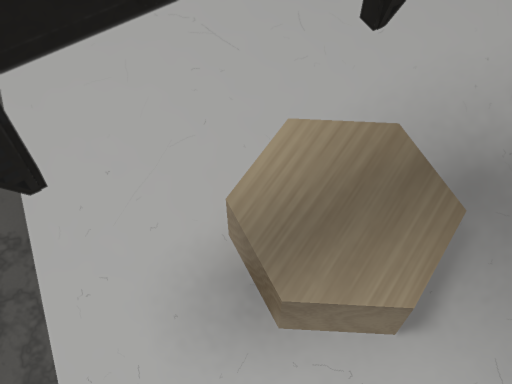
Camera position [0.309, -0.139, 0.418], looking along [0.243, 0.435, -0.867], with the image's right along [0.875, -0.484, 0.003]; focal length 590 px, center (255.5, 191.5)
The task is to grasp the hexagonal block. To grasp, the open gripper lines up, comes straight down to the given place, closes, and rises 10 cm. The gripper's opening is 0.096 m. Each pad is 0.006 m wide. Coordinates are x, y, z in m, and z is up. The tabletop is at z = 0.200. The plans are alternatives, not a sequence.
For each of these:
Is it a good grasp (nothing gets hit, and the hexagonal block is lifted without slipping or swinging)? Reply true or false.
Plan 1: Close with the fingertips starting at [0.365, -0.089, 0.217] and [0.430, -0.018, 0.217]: false
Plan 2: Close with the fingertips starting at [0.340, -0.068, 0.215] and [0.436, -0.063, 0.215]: true
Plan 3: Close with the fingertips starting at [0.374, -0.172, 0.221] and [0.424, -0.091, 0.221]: false
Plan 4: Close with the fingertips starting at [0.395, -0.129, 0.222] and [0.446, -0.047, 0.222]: false
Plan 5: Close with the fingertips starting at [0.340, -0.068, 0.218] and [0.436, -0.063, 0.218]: true
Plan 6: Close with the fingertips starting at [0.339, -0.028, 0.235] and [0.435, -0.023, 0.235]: false
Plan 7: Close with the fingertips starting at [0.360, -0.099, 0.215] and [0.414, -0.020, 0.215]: true
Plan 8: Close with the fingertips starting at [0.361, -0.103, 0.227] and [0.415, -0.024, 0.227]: true
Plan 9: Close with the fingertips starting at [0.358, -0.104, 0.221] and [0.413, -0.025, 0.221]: true
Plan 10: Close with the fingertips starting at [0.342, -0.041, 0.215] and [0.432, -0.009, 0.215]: false
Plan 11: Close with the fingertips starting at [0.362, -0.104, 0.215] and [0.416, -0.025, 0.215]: true
